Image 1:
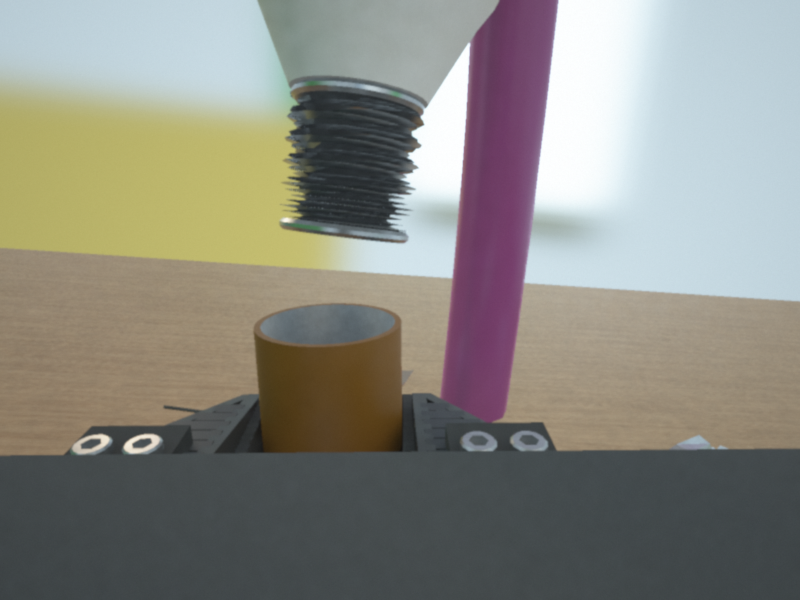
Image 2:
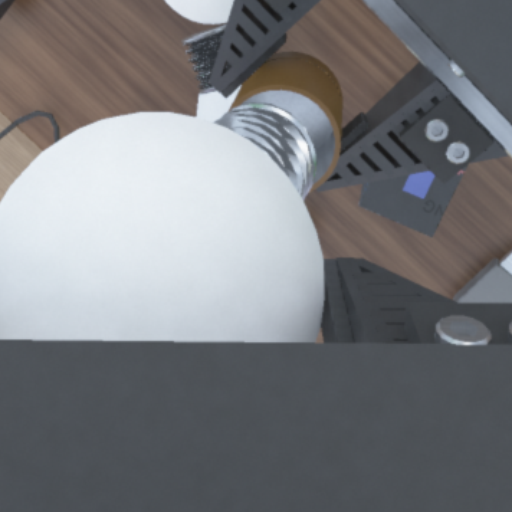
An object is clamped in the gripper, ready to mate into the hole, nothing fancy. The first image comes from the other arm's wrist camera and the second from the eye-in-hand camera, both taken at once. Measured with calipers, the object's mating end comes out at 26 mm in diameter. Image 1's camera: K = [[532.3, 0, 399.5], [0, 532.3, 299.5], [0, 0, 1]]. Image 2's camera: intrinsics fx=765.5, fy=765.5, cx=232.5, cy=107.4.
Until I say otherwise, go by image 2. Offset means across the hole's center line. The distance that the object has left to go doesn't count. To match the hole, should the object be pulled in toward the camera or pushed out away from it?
Pushed out
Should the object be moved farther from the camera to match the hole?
Yes
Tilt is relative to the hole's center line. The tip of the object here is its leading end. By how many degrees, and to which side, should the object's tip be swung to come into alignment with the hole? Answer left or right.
10 degrees, left
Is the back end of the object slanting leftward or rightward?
It slants leftward.
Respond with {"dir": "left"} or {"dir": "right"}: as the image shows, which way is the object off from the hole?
{"dir": "left"}
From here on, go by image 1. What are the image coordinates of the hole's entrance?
[328, 322]
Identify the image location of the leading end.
[344, 235]
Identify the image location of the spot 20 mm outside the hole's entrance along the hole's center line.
[324, 223]
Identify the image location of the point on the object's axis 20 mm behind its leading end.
[355, 130]
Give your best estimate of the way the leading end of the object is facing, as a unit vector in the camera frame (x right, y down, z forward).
[-0.12, 0.98, 0.13]
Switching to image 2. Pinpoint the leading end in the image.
[262, 156]
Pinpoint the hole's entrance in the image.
[279, 143]
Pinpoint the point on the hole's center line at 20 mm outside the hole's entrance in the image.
[271, 174]
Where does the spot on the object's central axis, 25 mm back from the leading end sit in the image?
[224, 199]
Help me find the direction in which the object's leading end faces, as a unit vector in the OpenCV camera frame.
[0.33, -0.28, 0.90]
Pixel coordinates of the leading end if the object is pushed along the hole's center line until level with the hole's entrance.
[270, 130]
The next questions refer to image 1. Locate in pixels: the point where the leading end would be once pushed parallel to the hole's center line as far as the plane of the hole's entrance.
[347, 323]
